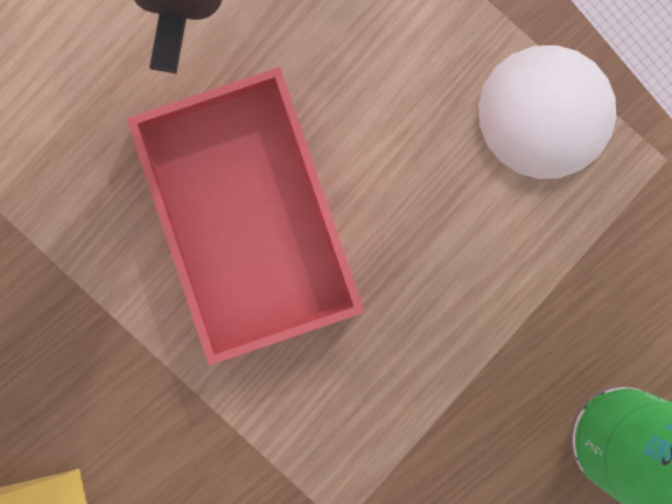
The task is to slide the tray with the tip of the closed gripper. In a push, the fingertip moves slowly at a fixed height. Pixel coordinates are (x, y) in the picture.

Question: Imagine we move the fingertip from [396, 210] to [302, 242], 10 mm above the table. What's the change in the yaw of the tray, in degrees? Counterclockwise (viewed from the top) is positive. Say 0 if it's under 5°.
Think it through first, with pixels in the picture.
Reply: In the picture, it goes mostly left.
The center of mass is at [244, 215].
The push's line passes below the center of mass.
Pushing left, below the center of mass, turns it clockwise.
Answer: -16
